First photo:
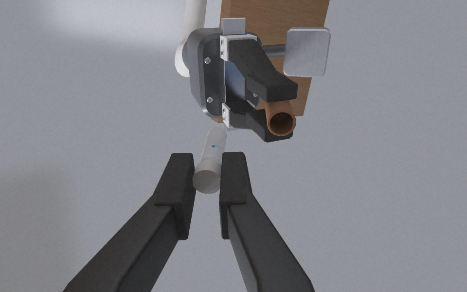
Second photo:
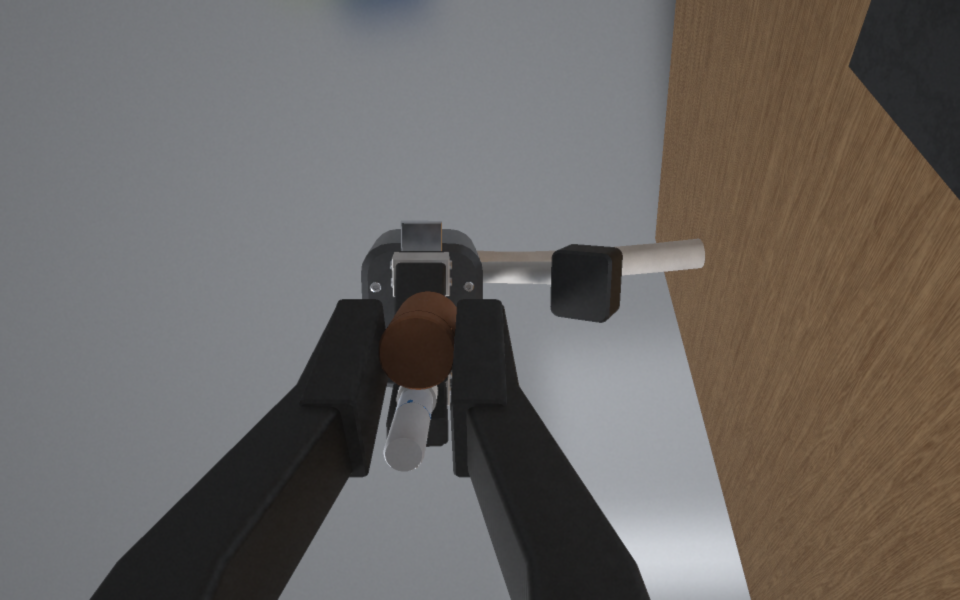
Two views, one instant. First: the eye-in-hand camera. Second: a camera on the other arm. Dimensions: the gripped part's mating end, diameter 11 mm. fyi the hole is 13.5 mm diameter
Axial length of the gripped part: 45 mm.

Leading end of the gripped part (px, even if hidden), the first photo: (217, 134)
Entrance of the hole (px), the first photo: (281, 123)
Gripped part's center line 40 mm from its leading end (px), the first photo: (208, 175)
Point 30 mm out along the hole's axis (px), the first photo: (288, 149)
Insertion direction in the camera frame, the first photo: [0.05, -0.48, 0.87]
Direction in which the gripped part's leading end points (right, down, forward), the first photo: [0.04, -0.50, 0.86]
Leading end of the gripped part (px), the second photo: (403, 454)
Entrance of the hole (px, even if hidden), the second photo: (428, 322)
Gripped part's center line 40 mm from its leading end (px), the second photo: (417, 396)
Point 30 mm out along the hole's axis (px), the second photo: (438, 297)
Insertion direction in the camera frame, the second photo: [0.00, 0.21, -0.98]
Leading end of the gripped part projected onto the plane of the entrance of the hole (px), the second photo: (403, 455)
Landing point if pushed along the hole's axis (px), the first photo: (217, 134)

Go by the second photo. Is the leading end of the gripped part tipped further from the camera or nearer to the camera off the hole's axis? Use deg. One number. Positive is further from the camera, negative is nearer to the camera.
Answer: 0

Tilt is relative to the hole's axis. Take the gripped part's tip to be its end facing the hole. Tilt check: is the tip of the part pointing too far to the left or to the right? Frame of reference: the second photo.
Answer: right

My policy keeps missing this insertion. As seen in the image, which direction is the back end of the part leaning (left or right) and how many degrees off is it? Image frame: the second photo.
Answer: Left, 2 degrees

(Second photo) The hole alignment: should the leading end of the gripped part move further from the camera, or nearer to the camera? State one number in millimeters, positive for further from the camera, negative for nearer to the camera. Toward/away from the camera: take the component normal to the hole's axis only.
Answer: -37.3

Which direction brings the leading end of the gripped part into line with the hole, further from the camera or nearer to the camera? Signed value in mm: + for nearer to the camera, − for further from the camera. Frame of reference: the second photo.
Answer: 37.3

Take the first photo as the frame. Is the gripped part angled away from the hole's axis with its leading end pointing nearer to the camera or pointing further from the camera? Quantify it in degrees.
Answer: Nearer, 1°

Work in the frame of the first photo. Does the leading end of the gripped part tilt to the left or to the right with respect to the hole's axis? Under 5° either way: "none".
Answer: none
